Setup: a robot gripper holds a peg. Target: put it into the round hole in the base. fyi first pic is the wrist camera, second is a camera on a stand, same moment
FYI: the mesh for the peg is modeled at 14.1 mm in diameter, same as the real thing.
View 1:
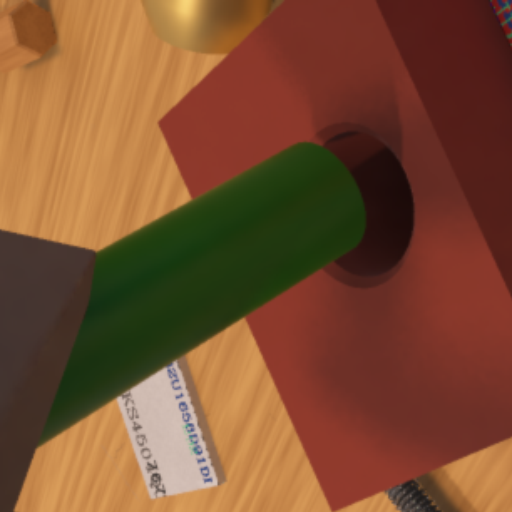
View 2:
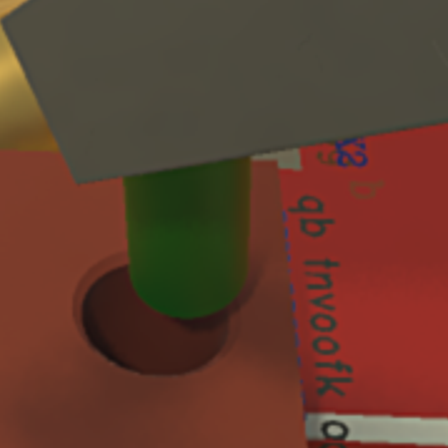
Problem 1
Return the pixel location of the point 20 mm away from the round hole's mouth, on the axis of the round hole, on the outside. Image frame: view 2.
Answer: [182, 197]
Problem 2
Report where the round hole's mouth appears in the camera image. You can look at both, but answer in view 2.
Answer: [156, 311]
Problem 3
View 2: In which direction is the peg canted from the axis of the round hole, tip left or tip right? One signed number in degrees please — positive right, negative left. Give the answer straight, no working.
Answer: +7.3
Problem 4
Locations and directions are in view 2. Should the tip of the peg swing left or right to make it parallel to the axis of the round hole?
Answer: Left
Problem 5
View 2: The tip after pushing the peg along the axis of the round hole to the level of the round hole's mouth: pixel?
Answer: [179, 305]
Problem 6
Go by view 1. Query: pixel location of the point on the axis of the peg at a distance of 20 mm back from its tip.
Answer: [197, 271]
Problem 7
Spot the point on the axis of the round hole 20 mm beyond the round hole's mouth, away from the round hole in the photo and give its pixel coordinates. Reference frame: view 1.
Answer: [233, 234]
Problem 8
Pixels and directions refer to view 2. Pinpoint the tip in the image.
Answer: [188, 265]
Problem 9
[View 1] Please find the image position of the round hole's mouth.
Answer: [351, 206]
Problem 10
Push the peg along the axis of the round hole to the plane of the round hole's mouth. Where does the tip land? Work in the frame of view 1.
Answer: [362, 188]
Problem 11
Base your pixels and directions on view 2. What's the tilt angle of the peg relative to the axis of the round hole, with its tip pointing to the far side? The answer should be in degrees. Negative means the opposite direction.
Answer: +13.7
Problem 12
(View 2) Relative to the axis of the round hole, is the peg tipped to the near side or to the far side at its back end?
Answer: Near side
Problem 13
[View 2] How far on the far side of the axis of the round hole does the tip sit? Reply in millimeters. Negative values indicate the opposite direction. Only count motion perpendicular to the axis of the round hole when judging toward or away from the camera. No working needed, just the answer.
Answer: +2
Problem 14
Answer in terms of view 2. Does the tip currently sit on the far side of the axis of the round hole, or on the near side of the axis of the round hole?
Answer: Far side
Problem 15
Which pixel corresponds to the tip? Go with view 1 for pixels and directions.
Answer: [321, 197]
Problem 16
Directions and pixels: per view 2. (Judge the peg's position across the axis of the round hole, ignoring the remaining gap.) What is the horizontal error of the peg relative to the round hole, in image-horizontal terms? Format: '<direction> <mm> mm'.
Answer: right 3 mm
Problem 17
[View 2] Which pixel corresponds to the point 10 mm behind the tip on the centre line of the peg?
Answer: [187, 222]
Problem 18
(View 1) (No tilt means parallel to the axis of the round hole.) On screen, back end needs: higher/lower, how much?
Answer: Higher, 14.1°
